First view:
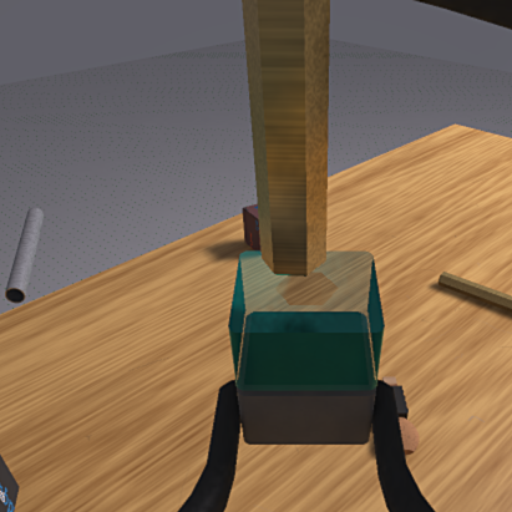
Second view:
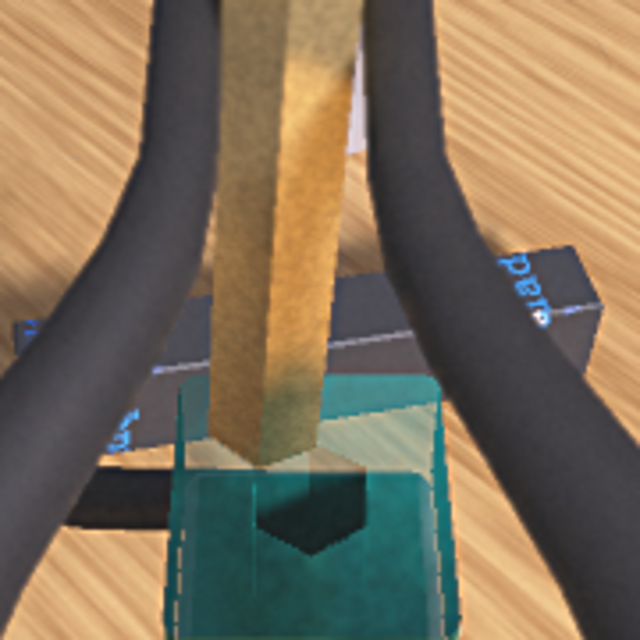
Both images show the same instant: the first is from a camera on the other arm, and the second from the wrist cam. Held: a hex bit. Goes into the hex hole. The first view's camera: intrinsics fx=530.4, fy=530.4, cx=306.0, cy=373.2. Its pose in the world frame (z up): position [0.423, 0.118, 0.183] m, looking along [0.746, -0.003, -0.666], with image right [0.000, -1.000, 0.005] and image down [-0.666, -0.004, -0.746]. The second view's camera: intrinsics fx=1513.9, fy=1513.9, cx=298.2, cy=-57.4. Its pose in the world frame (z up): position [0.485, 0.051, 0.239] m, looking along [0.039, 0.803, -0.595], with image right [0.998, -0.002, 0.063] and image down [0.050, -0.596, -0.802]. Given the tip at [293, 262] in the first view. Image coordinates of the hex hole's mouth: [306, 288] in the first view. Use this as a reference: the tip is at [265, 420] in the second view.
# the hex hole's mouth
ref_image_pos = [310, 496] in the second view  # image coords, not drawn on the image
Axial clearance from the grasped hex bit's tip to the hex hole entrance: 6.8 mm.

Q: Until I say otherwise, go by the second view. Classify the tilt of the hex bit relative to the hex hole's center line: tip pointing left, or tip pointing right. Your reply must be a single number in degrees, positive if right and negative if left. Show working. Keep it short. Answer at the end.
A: Tip at [265, 420]
30 mm back along its center line: [286, 114]
If it were straight, that would be at [260, 117]
The difference has a component of 26.0 px right
At about 16.25 px/mm, that's 26.0 / 16.25 = 1.6 mm
Its tail end leans asin(1.6 / 30) = 3° that way, so its tip points left
Answer: -3

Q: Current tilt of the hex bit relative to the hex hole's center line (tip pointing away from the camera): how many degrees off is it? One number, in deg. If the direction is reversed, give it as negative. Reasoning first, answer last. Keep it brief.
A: If it were straight, the hex bit would be seen about 36° from end-on
It's seen about 37° from end-on
Its tail end leans 37 - 36 = 1° away from the camera, so its tip points toward the camera
Answer: -1

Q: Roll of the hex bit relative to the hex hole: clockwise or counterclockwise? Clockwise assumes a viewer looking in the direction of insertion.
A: Clockwise

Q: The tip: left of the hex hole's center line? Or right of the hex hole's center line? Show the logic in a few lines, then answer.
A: Tip at [265, 420], hex hole at [310, 496]
Gap along the axis ≈ 6.8 mm
Pushed straight in, it lands at [266, 475]
Its miss has a component of 44.5 px left
Scale that way ≈ 13.27 px/mm
Offset = 44.5 / 13.27 = 3.4 mm
Answer: Left

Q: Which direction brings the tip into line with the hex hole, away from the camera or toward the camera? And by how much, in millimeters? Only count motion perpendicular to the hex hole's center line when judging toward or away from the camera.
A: 1.8 mm toward

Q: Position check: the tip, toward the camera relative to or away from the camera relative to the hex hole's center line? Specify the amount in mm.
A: 1.8 mm away

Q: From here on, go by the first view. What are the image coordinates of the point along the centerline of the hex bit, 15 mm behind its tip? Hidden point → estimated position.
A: [290, 153]

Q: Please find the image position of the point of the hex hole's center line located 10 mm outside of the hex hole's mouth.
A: [306, 229]

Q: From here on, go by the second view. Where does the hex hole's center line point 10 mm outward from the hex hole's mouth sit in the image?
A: [311, 413]

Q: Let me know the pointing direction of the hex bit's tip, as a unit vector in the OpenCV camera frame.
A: [-0.06, 0.81, 0.58]

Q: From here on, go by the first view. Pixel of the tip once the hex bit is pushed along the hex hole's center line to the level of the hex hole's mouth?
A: [294, 301]

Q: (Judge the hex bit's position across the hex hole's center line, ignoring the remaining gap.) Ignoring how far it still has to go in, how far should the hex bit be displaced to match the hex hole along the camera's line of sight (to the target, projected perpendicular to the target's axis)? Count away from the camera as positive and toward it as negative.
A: +3.3 mm

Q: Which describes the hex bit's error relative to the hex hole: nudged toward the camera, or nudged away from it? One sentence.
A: It's nudged toward the camera.
